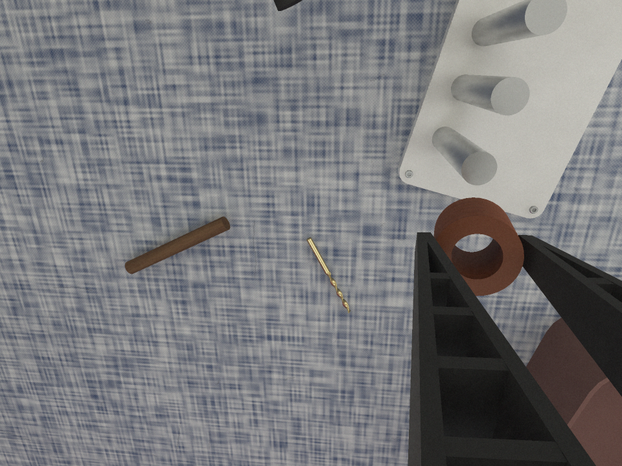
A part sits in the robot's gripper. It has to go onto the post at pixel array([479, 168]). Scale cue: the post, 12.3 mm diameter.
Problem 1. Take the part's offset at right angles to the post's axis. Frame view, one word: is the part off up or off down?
down
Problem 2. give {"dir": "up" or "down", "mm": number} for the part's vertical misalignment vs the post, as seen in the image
{"dir": "down", "mm": 13.9}
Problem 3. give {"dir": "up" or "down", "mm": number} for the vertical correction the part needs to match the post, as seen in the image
{"dir": "up", "mm": 13.9}
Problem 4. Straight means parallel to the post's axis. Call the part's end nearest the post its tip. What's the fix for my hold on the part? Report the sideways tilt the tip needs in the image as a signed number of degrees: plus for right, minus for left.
-10.2°
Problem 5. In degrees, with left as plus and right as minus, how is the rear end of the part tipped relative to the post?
+10.2°
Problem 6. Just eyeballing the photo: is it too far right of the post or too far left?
It's too far left.
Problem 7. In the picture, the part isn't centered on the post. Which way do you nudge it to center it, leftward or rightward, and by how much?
Rightward, 7.1 mm
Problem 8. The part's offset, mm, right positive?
-7.1 mm
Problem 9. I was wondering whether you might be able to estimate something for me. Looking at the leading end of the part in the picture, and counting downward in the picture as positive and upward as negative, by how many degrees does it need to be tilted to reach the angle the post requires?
-3.3°
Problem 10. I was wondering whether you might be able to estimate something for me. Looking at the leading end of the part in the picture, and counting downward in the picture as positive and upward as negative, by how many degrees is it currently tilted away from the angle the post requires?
+3.3°
